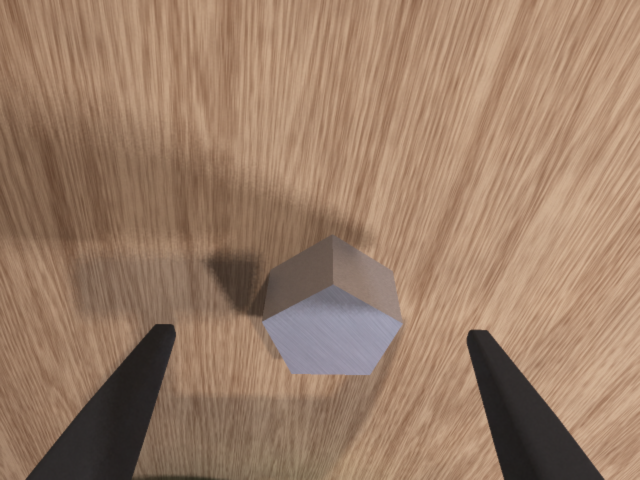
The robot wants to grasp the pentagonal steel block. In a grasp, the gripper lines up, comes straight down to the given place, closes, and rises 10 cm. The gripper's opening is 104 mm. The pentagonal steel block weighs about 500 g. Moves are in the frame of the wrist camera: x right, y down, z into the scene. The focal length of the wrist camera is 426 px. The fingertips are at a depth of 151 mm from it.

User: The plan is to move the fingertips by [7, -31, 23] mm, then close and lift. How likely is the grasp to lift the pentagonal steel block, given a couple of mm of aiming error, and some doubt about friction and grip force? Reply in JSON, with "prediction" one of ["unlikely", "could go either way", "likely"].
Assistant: {"prediction": "unlikely"}

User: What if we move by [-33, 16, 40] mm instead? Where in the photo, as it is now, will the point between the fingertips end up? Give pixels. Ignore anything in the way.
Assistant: [247, 347]

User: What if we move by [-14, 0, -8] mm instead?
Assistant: [279, 337]

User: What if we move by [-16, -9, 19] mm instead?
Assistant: [279, 300]

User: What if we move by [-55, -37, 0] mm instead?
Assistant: [166, 227]

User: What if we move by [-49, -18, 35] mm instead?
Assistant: [208, 273]

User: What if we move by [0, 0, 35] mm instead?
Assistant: [320, 315]
